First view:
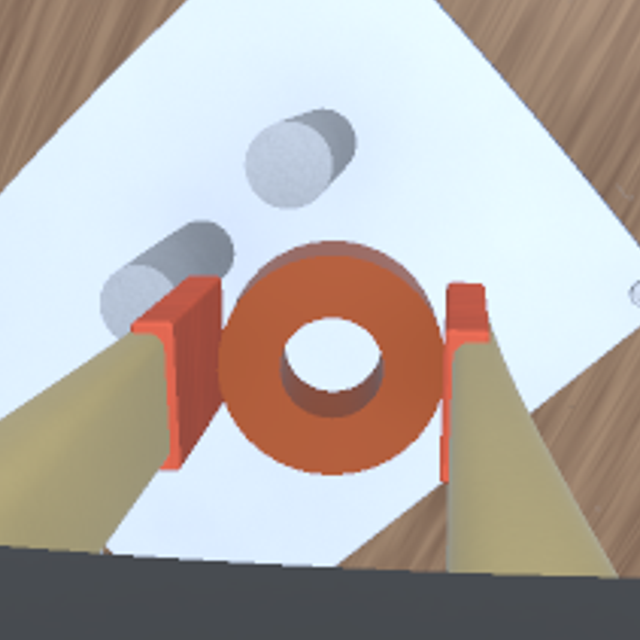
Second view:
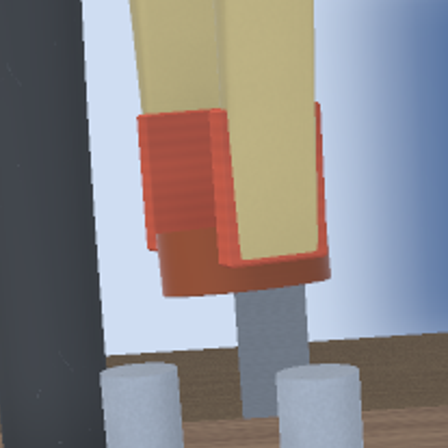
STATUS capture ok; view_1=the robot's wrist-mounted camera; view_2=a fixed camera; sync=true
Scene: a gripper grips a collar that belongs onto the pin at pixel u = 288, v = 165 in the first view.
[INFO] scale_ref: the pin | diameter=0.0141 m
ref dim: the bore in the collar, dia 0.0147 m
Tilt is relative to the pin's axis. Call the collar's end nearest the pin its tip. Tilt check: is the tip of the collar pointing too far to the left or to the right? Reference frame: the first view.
left

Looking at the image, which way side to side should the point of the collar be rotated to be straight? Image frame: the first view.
Right

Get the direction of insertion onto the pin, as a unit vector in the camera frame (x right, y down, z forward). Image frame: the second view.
[0.08, 0.97, 0.21]

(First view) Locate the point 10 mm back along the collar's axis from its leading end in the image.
[331, 364]

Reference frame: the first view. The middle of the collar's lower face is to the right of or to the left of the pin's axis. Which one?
Right

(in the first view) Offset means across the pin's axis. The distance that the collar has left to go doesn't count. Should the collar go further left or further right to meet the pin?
left

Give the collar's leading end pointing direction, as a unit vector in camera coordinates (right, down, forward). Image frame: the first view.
[-0.08, -0.35, 0.93]

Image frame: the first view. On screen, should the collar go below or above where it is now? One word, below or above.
above

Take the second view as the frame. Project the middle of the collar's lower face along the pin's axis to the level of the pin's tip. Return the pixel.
[250, 345]

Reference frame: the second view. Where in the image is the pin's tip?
[138, 370]

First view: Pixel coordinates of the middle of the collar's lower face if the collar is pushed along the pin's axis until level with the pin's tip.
[340, 326]

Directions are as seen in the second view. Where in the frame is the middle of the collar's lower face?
[246, 287]

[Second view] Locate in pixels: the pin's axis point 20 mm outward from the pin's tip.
[128, 260]

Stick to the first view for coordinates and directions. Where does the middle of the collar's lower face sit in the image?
[333, 345]

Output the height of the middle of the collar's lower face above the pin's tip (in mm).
11.3

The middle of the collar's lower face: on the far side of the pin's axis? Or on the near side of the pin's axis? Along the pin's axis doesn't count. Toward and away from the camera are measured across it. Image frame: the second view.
Far side

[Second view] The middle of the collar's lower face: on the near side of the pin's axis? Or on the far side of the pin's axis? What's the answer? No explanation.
Far side

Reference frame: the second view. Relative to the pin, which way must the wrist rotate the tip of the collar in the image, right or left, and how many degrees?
Left, 1.7 degrees

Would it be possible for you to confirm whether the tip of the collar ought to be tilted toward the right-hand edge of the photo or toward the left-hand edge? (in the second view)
It ought to be tilted toward the left-hand edge.
